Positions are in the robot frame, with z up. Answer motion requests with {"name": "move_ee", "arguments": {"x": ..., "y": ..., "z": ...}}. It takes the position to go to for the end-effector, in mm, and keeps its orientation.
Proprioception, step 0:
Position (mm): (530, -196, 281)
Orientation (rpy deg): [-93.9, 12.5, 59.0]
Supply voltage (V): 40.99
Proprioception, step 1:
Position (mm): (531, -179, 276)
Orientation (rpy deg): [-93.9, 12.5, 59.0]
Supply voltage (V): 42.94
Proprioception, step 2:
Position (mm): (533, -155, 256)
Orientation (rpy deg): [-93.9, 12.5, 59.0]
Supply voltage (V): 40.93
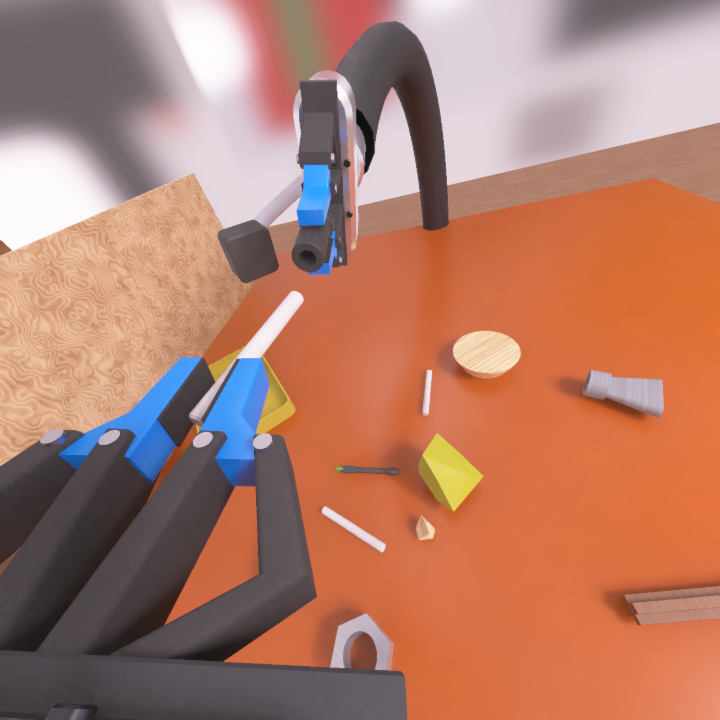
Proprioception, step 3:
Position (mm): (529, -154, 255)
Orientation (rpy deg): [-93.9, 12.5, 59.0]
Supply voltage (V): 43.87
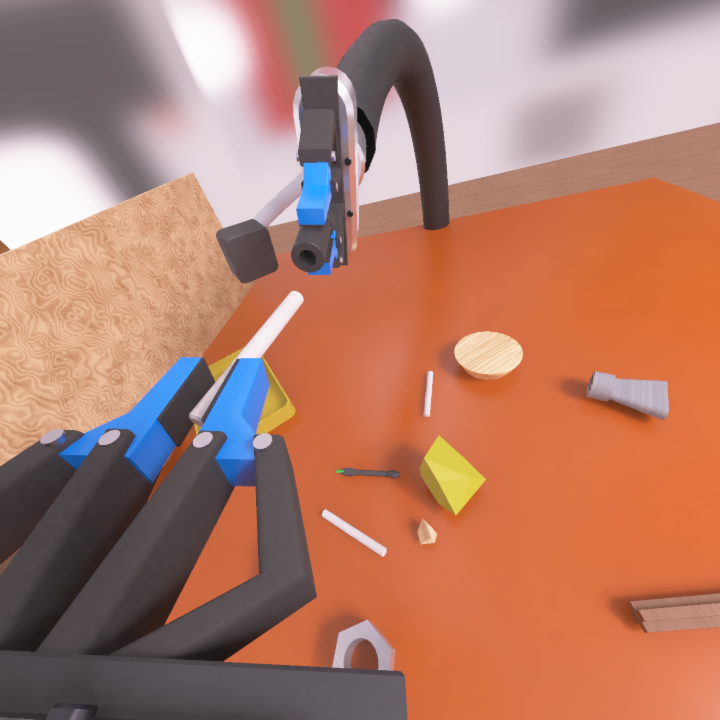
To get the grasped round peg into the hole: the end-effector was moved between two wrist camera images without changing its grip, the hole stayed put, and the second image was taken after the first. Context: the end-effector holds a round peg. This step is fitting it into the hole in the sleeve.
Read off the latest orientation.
[-93.9, 12.5, 59.0]
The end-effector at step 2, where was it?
(533, -155, 256)
